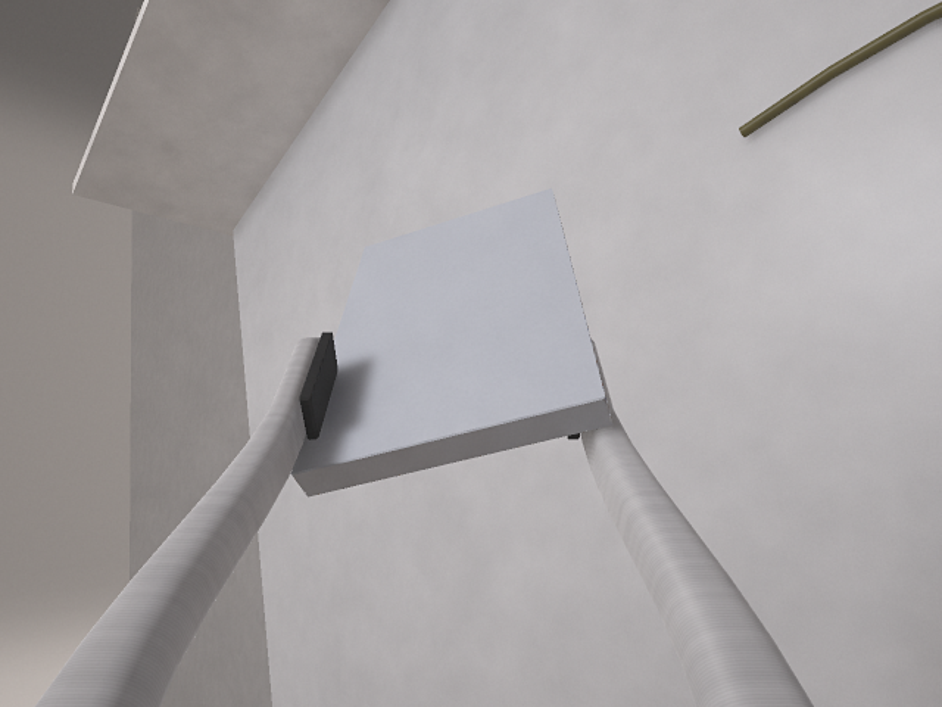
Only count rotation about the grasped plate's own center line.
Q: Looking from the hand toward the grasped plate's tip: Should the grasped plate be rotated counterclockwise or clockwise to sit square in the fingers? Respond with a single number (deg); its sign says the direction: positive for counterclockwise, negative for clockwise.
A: -19
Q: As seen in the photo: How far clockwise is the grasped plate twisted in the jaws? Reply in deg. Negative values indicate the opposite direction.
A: -19
